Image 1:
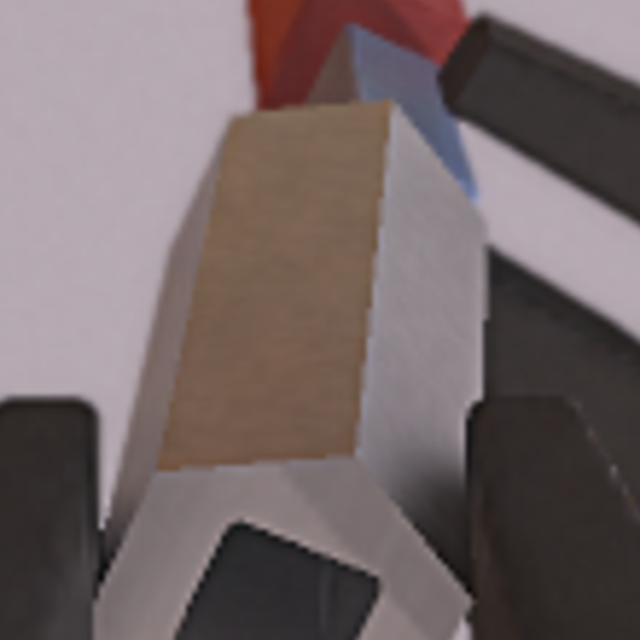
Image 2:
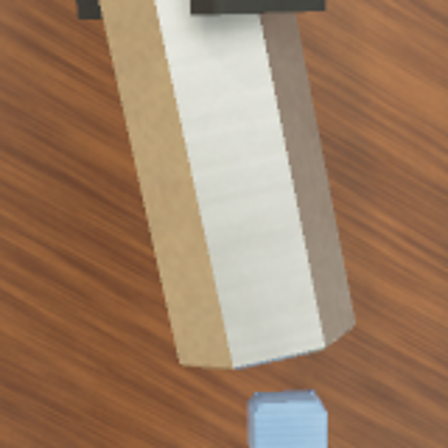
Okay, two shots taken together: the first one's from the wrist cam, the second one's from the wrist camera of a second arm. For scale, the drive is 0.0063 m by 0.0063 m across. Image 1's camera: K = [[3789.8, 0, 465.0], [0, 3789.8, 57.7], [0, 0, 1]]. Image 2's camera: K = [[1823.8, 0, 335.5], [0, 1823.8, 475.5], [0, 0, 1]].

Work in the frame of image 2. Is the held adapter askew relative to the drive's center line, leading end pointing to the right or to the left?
Right

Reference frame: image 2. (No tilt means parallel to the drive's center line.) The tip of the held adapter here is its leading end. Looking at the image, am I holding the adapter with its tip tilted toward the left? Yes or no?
No
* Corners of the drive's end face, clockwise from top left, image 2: [253, 391], [313, 389], [321, 402], [259, 404]
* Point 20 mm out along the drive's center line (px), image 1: [425, 335]
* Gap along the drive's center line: 4 mm
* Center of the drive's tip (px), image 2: [287, 396]

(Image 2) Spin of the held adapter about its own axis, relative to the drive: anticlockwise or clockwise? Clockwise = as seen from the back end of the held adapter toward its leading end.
Anticlockwise

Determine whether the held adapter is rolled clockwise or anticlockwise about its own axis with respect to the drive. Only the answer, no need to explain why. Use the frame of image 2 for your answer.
Anticlockwise
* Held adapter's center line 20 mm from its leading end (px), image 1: [303, 416]
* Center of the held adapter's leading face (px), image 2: [268, 347]
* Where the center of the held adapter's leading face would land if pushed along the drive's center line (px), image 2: [269, 388]
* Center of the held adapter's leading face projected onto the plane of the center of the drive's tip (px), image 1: [325, 214]
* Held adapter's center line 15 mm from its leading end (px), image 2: [233, 176]
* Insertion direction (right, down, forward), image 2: [0.00, 0.97, 0.26]
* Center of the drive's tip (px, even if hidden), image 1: [400, 224]
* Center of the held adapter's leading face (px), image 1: [328, 232]
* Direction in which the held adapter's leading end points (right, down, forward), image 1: [0.02, -0.36, 0.93]
